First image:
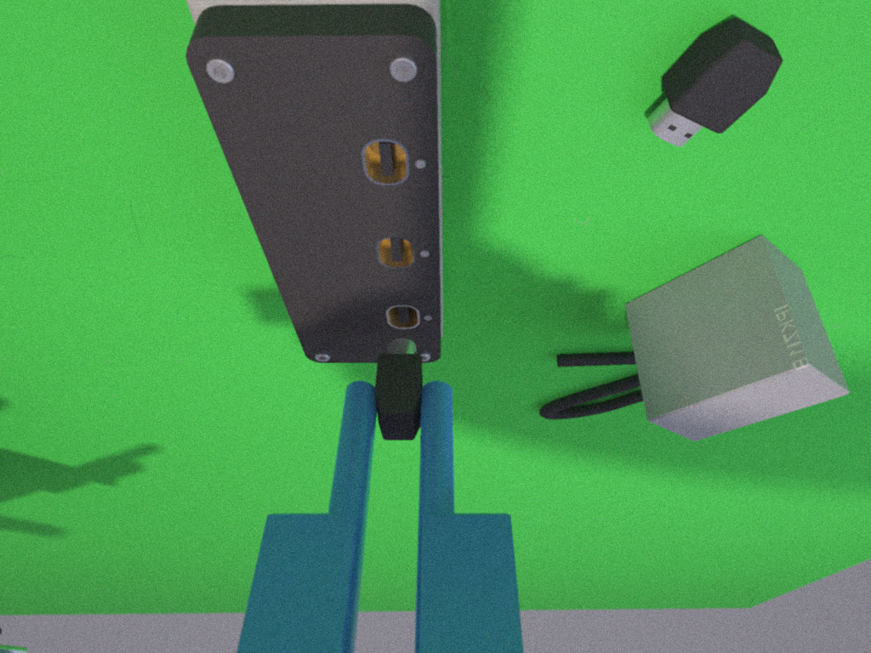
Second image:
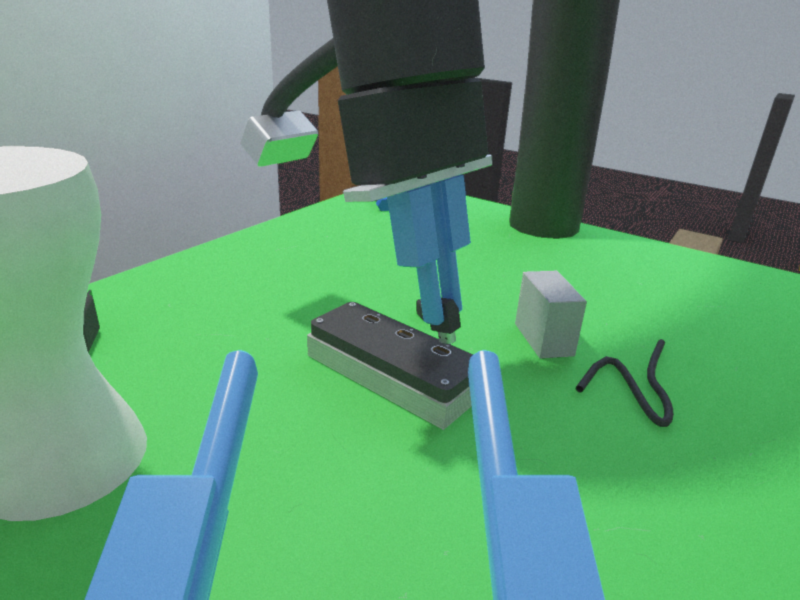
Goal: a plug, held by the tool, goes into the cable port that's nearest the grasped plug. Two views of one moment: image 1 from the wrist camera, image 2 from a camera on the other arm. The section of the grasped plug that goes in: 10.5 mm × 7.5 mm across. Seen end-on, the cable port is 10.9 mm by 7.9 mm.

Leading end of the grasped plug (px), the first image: (402, 351)
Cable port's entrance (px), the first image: (403, 317)
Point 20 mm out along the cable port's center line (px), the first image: (400, 382)
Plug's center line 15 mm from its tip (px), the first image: (399, 394)
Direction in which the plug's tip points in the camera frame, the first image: [0.00, -0.69, 0.72]
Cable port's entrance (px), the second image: (441, 350)
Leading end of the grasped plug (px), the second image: (447, 341)
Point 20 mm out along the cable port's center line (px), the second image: (443, 321)
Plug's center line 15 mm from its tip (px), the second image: (444, 317)
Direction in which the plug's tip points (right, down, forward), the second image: [0.15, 0.94, 0.31]
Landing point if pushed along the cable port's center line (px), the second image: (446, 353)
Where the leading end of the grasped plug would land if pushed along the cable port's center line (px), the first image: (403, 324)

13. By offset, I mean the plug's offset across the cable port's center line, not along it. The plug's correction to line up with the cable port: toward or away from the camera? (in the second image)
Away

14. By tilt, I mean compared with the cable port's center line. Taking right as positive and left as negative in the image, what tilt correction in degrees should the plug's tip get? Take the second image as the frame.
-12.0°

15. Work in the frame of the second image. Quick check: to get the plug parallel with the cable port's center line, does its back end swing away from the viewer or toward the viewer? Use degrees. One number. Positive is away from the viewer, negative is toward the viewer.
-8.1

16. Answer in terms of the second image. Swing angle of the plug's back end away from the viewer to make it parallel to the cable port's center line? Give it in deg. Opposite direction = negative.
-8.1

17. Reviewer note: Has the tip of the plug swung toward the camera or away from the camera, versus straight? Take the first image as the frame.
The tip has swung 14.5° away from the camera.

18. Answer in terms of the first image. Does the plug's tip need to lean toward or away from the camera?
It needs to lean toward the camera.
